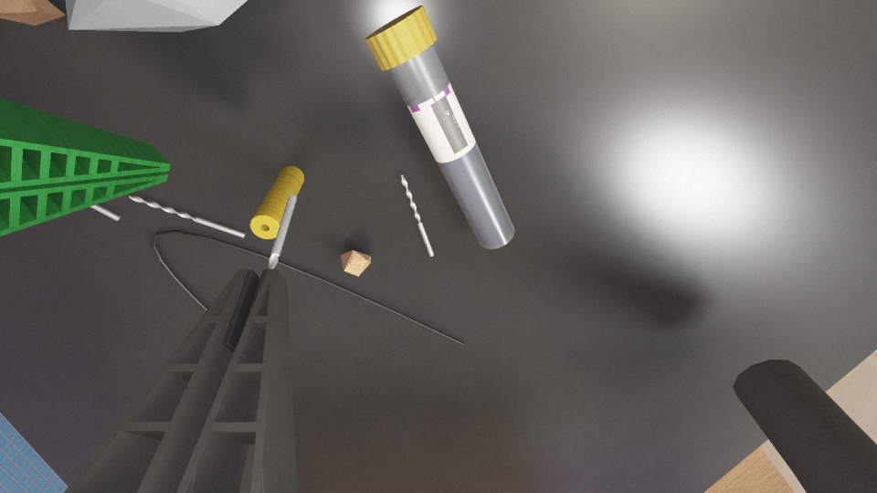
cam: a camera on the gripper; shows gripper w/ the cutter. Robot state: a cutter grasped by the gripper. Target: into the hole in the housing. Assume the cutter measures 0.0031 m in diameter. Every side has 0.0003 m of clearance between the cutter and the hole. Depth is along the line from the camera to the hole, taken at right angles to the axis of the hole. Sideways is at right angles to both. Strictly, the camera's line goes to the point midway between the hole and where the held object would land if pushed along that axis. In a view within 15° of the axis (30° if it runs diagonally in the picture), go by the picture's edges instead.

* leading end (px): (293, 196)
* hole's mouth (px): (264, 228)
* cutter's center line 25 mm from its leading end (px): (276, 251)
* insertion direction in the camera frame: [-0.08, -0.58, 0.81]
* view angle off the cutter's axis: 57.4°
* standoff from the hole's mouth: 7 mm
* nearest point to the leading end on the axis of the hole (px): (260, 236)
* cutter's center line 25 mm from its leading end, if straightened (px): (276, 230)
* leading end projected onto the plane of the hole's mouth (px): (296, 188)

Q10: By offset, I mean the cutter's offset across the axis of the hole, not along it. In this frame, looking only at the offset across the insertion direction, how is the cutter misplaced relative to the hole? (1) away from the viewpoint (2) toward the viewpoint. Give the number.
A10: 2

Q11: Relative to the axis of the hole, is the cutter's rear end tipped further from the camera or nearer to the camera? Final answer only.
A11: further

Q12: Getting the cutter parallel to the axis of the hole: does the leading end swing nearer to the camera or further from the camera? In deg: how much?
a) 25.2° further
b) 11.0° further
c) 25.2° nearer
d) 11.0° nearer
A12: a
